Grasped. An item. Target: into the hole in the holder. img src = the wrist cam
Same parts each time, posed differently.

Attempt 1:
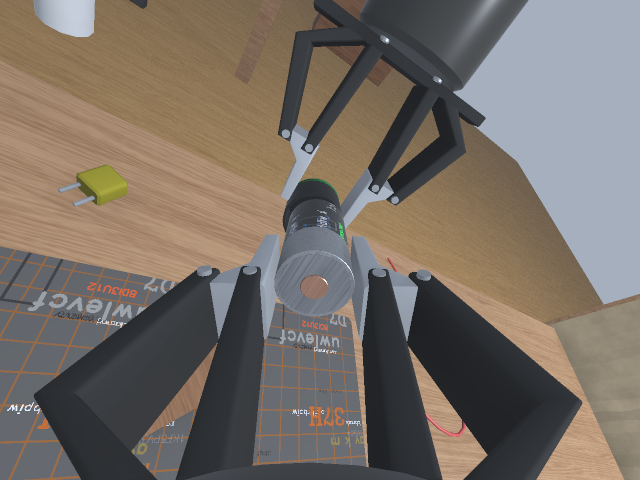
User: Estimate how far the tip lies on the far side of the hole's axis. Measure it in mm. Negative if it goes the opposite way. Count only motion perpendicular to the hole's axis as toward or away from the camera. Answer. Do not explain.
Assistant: -0.7
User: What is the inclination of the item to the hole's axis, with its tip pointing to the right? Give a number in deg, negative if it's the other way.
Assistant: 0
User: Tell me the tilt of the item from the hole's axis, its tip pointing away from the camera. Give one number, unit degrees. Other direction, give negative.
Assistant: 0
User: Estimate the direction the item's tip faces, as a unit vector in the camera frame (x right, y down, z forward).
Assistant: [0.00, -0.45, 0.89]

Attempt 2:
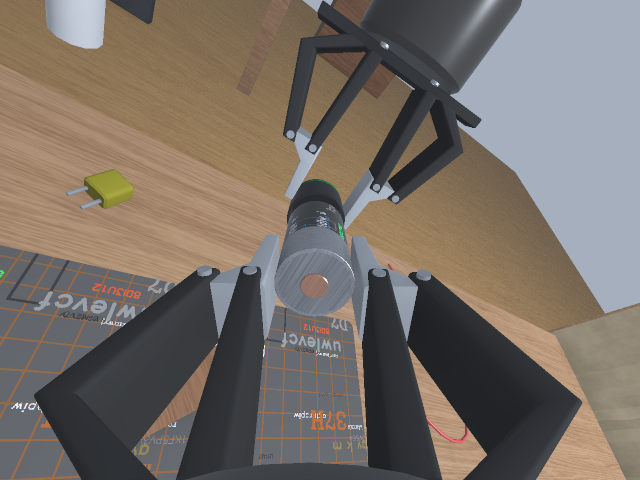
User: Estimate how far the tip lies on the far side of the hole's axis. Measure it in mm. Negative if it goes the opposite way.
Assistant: 0.0
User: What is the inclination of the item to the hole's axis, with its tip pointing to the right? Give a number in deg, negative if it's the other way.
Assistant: 0
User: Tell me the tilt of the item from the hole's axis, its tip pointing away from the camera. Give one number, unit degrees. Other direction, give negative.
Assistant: 0
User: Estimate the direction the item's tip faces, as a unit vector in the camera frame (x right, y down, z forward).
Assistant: [-0.01, -0.43, 0.90]

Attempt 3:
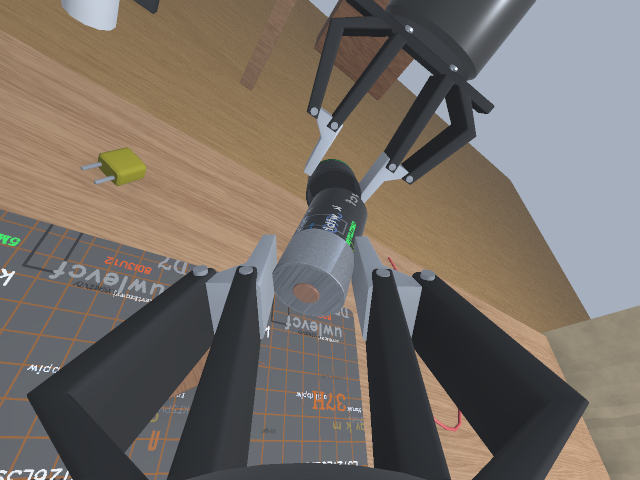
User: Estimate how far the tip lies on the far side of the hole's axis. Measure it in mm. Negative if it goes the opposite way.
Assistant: +1.7
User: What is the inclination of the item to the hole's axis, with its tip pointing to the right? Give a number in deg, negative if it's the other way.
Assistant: +18
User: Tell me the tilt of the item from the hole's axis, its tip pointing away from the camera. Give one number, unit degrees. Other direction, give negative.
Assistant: -11
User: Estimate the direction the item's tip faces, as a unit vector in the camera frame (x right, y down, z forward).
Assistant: [0.27, -0.62, 0.74]

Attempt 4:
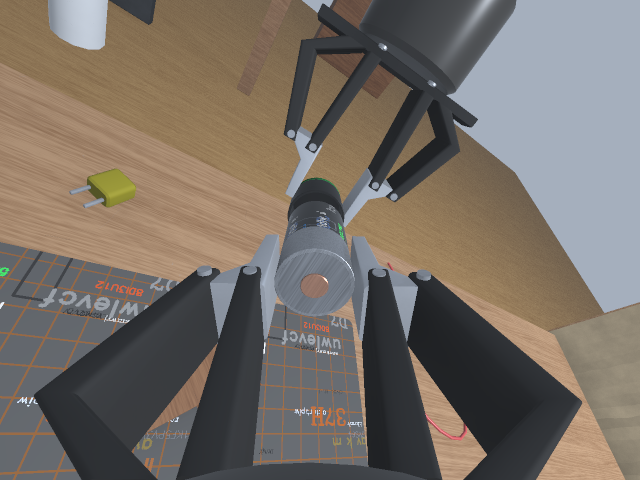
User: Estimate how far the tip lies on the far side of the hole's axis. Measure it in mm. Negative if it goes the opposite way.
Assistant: 0.0
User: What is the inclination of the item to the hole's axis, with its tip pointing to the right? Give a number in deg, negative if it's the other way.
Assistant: 0
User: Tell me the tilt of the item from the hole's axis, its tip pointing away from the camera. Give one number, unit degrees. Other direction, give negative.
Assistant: 0
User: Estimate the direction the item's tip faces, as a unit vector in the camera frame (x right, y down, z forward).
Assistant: [-0.01, -0.43, 0.90]

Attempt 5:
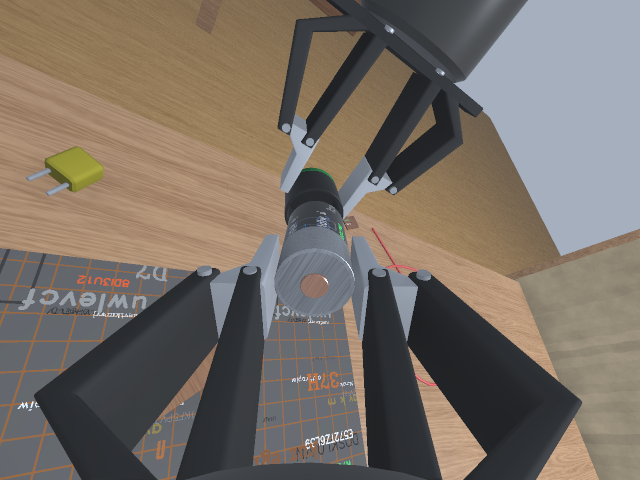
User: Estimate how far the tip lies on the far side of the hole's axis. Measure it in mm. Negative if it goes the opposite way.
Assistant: +2.2
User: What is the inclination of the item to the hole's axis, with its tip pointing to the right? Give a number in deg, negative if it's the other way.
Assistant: +4
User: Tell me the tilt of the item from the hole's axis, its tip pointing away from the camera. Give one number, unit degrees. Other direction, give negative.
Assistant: +10
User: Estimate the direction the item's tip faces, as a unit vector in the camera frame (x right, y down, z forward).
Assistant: [-0.01, -0.43, 0.90]

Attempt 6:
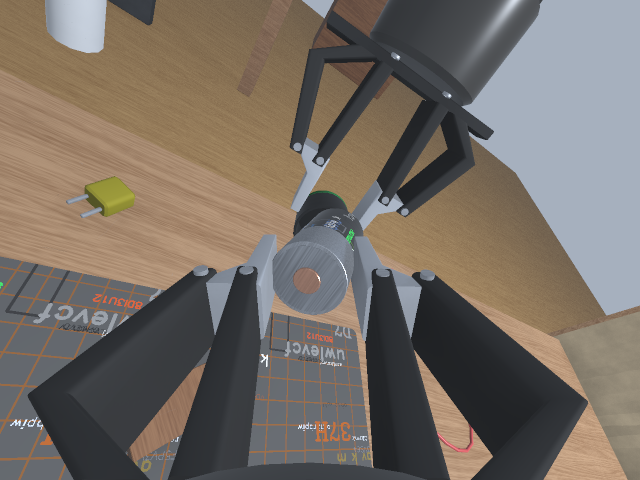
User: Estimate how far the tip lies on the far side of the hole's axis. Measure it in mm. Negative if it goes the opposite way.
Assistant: -0.7
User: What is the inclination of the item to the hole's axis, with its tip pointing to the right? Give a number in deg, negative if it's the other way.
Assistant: +14
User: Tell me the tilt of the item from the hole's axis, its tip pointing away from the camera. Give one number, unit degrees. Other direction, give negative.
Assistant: +8
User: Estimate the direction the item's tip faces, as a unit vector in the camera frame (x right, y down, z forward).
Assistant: [0.24, -0.32, 0.92]

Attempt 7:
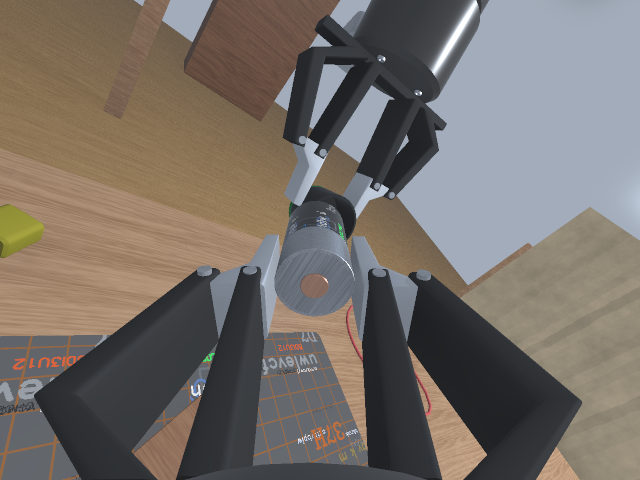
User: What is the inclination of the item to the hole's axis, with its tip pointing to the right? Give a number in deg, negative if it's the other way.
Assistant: +22
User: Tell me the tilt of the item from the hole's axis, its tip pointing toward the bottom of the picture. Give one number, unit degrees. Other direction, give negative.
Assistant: -4
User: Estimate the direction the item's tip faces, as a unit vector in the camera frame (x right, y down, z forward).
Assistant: [-0.01, -0.43, 0.90]

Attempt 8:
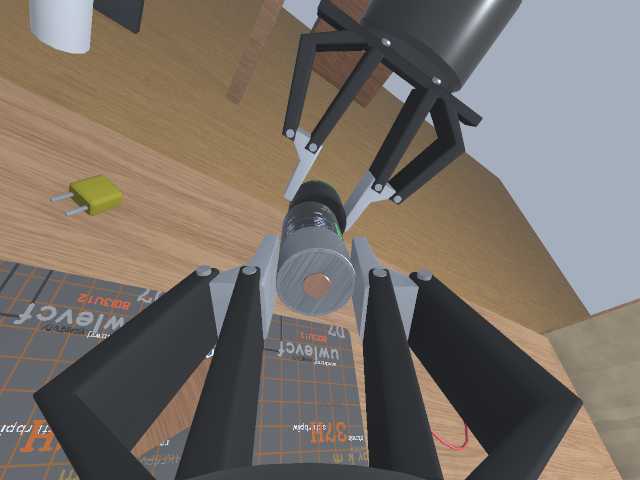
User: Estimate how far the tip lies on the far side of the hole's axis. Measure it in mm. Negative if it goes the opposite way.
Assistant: +1.6
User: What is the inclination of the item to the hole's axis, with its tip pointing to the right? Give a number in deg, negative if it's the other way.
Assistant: -2
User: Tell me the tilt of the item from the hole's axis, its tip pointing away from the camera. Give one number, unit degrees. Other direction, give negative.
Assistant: -1
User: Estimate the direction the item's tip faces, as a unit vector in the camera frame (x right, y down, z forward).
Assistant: [-0.07, -0.42, 0.91]
